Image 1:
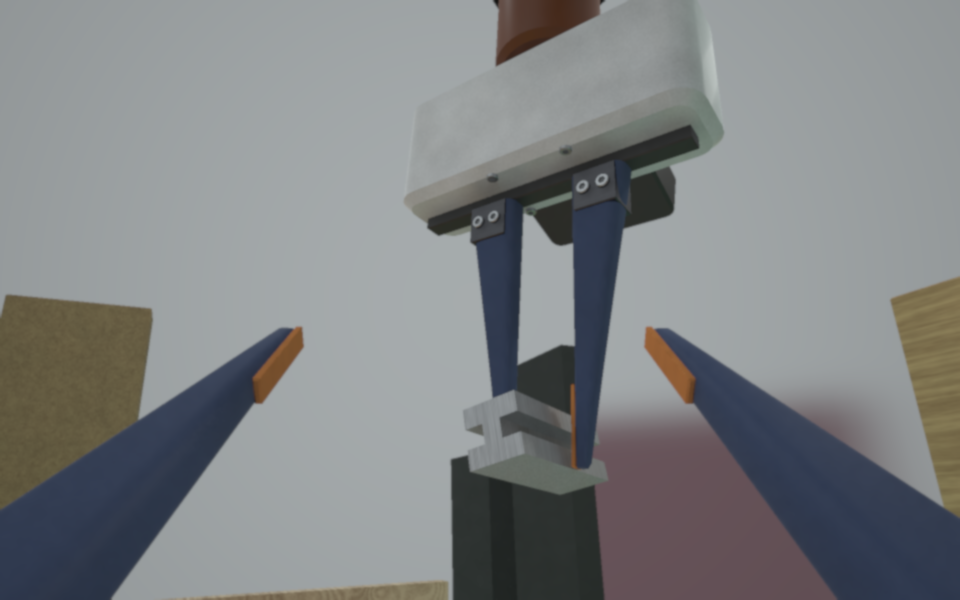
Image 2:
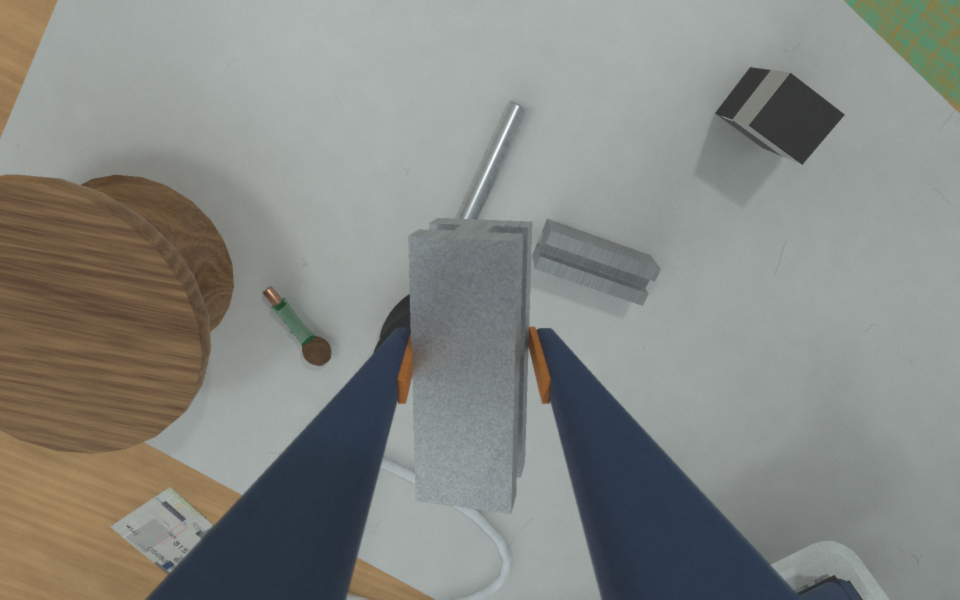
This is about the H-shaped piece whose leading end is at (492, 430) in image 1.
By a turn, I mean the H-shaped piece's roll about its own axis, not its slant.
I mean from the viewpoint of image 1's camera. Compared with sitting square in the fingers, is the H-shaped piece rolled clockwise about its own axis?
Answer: no

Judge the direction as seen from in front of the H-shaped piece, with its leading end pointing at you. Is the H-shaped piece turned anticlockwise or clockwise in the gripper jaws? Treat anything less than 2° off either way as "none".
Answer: anticlockwise
